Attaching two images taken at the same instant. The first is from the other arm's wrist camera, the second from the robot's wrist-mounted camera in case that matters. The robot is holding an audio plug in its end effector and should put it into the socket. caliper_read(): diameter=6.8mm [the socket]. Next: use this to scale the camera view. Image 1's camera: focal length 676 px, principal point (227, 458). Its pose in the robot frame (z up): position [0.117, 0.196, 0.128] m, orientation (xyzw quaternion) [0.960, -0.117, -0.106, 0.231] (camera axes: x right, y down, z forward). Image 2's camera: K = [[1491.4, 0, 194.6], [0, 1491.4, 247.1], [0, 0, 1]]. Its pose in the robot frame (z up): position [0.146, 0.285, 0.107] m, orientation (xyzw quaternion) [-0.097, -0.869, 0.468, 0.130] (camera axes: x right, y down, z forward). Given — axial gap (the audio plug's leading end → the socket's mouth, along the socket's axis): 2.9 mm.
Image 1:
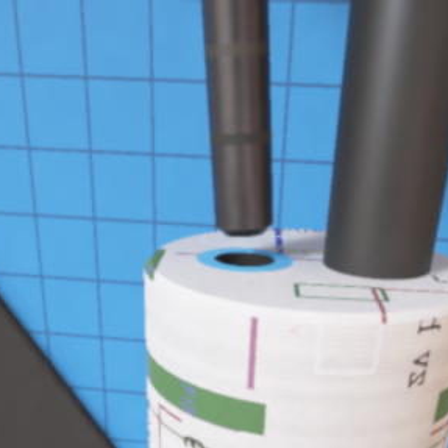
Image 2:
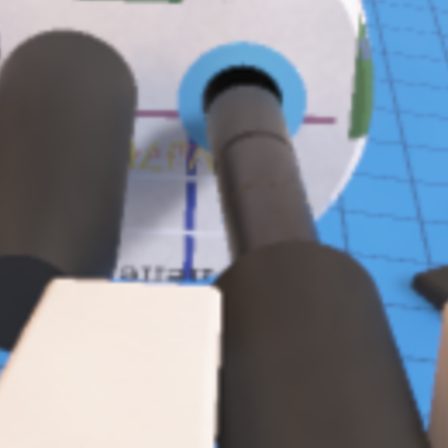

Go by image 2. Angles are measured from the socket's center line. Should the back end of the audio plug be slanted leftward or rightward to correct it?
It should be slanted leftward.
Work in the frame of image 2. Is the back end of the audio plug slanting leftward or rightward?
It slants rightward.
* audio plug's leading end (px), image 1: (244, 232)
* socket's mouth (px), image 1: (244, 259)
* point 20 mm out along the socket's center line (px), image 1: (254, 48)
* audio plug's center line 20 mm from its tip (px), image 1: (235, 12)
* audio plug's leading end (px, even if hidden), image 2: (244, 116)
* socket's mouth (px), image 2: (241, 102)
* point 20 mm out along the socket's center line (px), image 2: (243, 221)
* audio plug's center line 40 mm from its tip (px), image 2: (313, 414)
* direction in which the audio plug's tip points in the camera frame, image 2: [-0.07, -0.51, 0.86]
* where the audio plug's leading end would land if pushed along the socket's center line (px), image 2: (243, 101)
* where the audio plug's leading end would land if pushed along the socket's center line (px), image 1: (243, 259)
